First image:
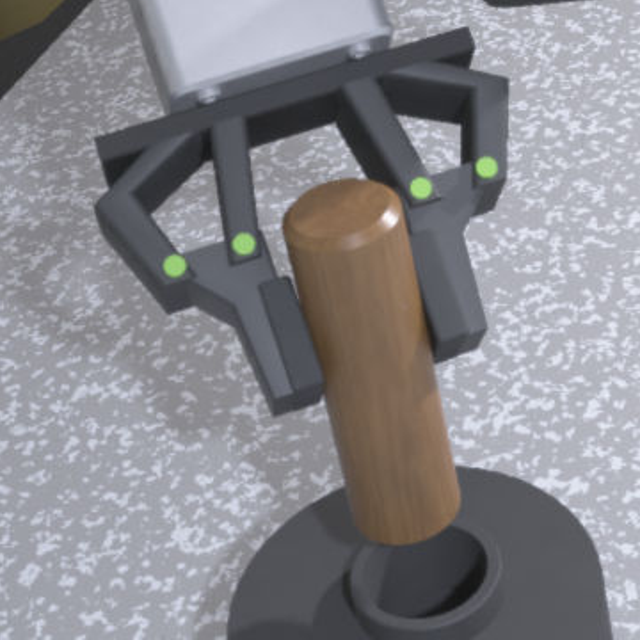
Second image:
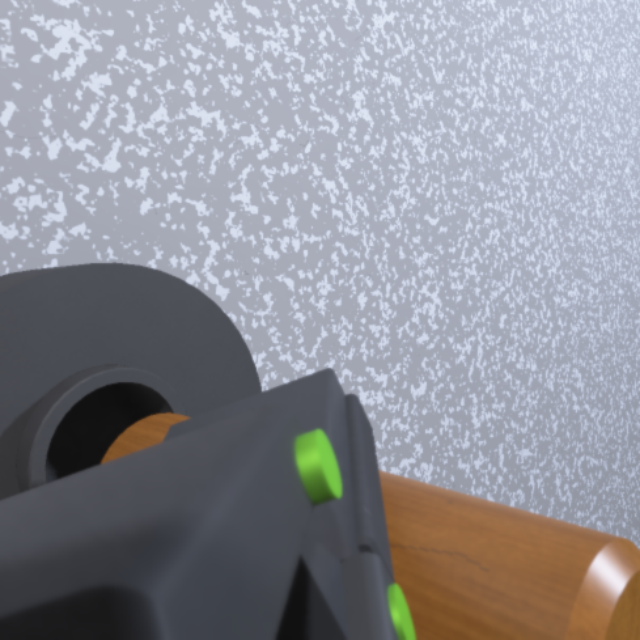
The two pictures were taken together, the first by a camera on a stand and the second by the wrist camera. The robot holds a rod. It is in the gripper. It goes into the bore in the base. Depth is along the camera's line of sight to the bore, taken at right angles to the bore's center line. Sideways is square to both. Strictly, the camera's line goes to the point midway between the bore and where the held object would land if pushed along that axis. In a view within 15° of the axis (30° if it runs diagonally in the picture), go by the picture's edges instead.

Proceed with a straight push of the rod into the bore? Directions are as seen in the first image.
Yes. It's lined up and straight, so slide it straight in.
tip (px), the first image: [407, 510]
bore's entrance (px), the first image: [424, 569]
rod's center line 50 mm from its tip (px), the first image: [369, 340]
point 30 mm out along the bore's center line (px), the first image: [403, 474]
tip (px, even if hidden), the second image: [153, 478]
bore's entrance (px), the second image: [117, 452]
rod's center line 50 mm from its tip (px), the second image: [342, 566]
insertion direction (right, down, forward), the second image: [-0.69, 0.06, 0.72]
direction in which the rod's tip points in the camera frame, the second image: [-0.69, 0.06, 0.72]
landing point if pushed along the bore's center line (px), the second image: [112, 460]
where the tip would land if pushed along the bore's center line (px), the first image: [420, 565]
